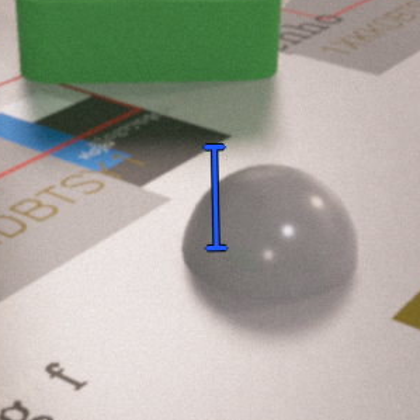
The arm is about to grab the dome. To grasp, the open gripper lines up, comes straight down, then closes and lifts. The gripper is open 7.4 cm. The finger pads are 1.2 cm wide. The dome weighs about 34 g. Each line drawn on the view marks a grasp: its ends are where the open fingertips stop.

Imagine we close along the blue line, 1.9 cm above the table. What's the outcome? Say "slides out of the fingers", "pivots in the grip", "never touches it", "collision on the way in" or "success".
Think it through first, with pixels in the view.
Open fingertips: [214, 147] and [216, 248]
Way in: clear.
The fingers overlap it by 0.8 cm from their tips.
They meet a corner or a slope.
That's too steep for friction to hold.
Answer: slides out of the fingers
